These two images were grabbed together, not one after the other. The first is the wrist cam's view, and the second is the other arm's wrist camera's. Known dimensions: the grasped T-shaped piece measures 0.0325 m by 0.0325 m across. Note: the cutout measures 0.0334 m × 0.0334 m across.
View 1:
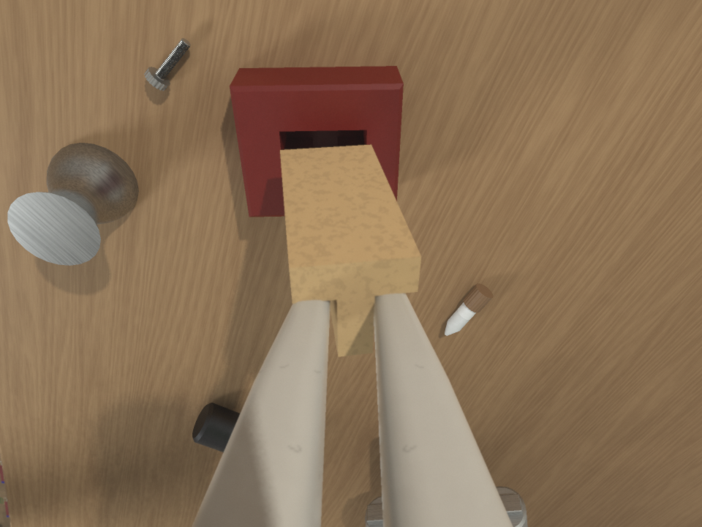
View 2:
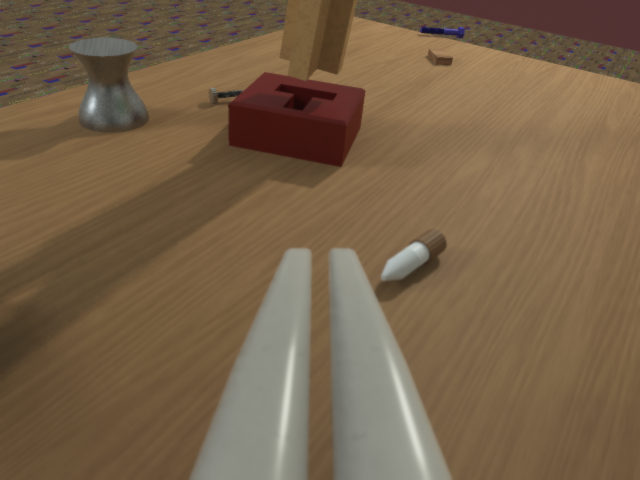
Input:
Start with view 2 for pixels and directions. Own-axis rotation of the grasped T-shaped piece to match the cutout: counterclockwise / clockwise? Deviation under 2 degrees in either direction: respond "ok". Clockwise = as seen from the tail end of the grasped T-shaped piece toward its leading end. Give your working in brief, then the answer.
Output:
Across its leading end, its midline runs from [276, 60] to [335, 77]
Matched to the cutout, that would run from [276, 60] to [335, 77]
So it's rolled about 0°
Answer: ok
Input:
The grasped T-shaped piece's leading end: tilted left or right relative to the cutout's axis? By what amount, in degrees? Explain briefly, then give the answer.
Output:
Leading end at [305, 69]
30 mm back along its center line: [316, 9]
If it were straight, that would be at [309, 8]
The difference has a component of 6.8 px right
At about 2.04 px/mm, that's 6.8 / 2.04 = 3.3 mm
Its tail end leans asin(3.3 / 30) = 6° that way, so its leading end points left
Answer: Left, 6 degrees
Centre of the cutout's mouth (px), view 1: [324, 170]
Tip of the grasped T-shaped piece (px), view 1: [327, 188]
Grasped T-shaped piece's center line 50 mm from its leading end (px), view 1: [345, 268]
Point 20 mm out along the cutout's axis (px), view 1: [324, 195]
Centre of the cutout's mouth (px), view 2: [301, 98]
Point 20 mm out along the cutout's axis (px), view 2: [303, 61]
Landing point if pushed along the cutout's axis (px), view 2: [303, 98]
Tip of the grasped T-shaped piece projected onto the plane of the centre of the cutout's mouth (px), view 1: [327, 169]
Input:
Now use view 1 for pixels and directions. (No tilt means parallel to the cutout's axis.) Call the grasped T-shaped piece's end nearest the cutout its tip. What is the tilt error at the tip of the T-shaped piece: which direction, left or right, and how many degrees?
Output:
Left, 7°
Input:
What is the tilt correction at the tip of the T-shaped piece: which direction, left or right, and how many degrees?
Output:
Right, 7°
